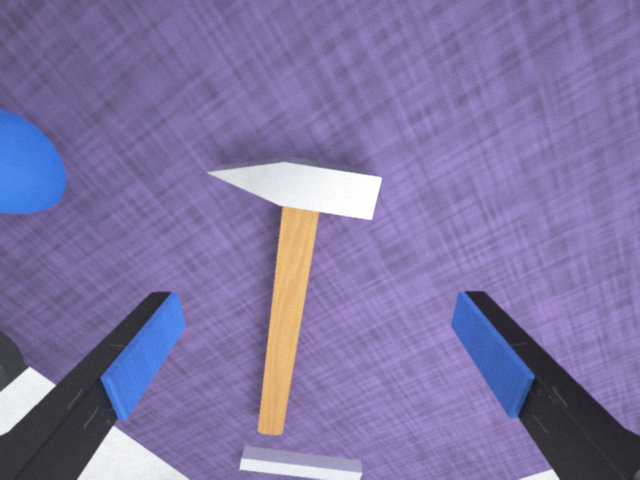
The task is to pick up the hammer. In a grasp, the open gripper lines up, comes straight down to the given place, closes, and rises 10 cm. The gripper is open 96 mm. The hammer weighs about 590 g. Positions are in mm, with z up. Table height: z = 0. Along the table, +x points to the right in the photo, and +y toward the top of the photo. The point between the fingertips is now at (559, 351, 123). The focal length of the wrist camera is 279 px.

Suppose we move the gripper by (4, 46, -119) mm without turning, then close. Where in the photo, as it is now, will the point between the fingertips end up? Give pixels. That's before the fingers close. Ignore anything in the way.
(324, 142)

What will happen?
The fingers miss it, and close on air.
